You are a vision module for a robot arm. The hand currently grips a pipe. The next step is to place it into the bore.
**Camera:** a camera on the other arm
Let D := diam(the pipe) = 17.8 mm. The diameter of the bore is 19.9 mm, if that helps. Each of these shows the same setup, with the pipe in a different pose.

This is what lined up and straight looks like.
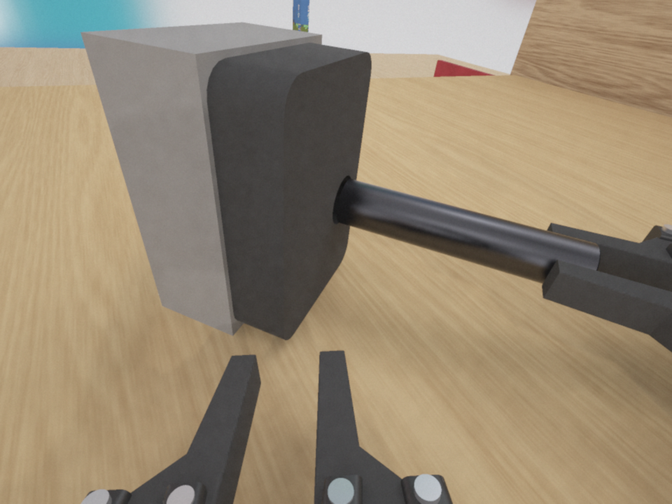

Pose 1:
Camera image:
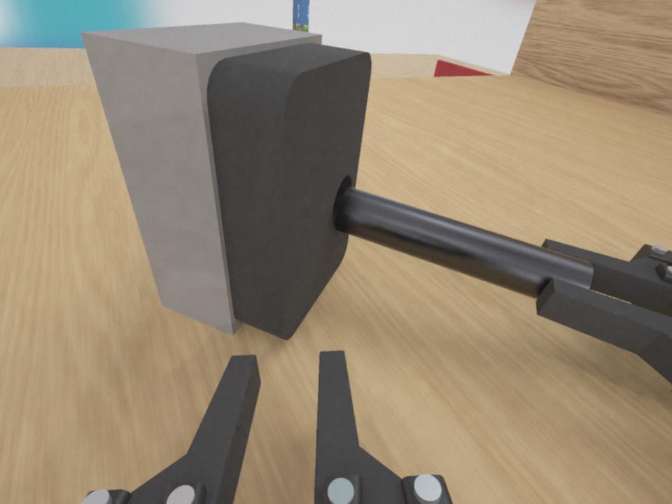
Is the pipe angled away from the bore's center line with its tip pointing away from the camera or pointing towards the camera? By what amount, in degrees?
towards, 2°
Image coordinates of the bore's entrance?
[342, 200]
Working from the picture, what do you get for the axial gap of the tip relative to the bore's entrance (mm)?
1.9 mm

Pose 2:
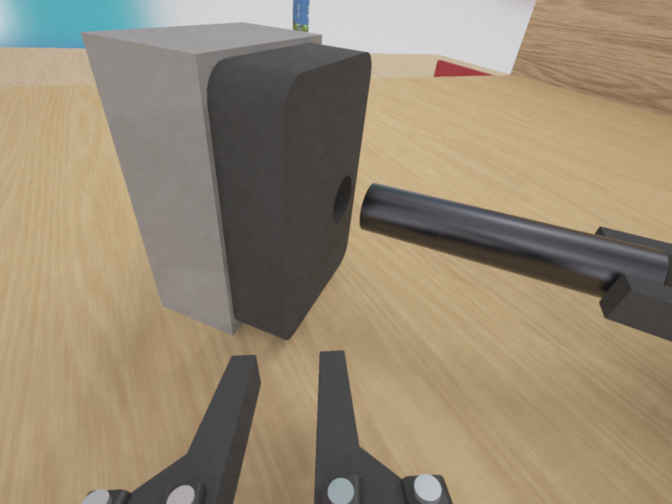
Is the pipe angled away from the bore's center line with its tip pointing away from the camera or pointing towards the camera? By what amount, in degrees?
away, 5°
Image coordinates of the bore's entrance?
[342, 200]
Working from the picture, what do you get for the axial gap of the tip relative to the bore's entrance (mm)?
12.4 mm

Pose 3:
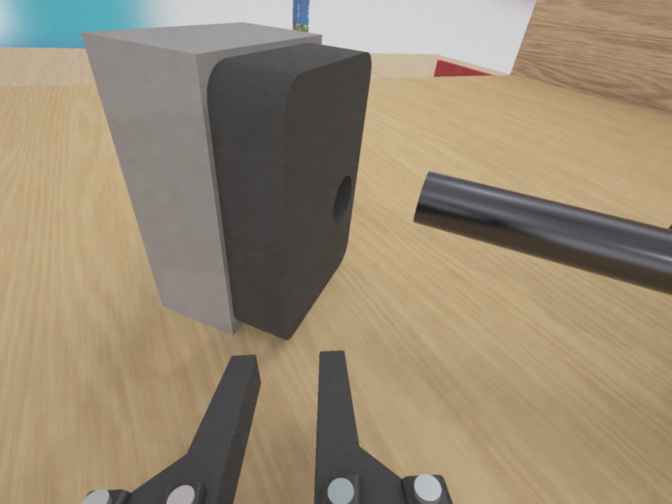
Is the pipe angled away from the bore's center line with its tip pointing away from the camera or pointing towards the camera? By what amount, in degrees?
0°
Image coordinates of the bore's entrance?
[342, 200]
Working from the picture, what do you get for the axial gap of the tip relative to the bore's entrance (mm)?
30.0 mm

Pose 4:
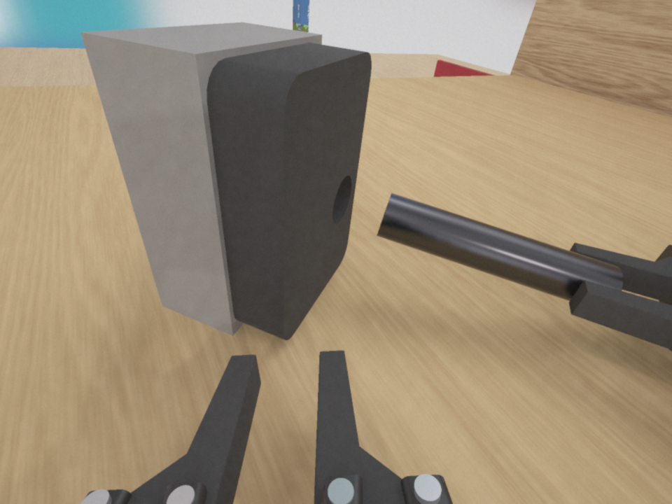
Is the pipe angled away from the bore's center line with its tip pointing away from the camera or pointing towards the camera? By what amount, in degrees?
towards, 10°
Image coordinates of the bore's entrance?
[342, 200]
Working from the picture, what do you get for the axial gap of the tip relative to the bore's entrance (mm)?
17.0 mm

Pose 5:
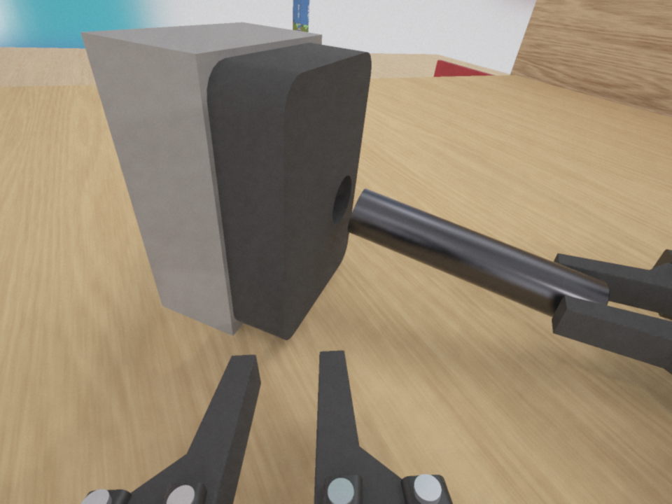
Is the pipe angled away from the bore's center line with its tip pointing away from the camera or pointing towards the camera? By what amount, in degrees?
towards, 4°
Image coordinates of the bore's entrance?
[342, 200]
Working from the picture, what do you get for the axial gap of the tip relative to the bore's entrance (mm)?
8.0 mm

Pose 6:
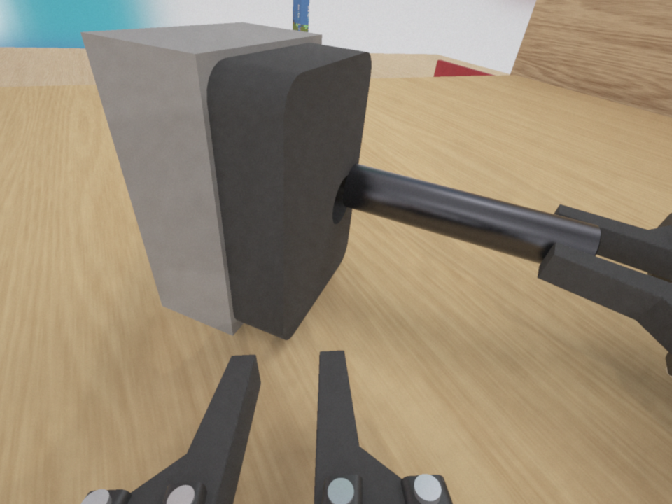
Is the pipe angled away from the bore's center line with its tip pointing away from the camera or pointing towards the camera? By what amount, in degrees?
away, 1°
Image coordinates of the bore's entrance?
[342, 200]
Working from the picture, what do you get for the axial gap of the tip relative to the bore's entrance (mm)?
0.7 mm

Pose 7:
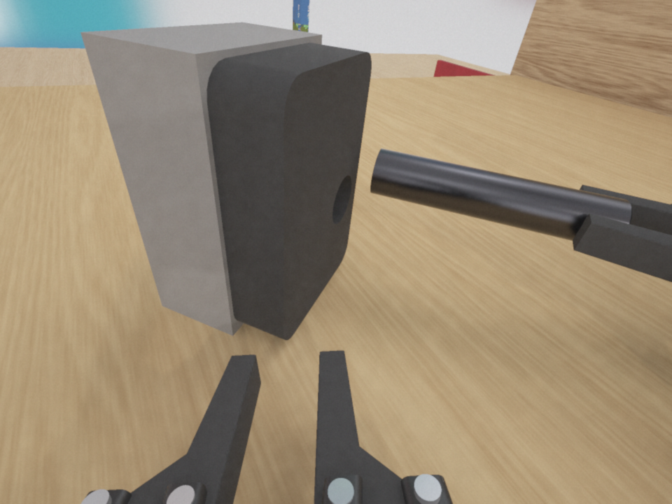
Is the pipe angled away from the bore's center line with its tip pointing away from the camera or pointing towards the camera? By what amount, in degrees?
towards, 3°
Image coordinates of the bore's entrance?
[342, 200]
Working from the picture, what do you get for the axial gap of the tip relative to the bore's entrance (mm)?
8.7 mm
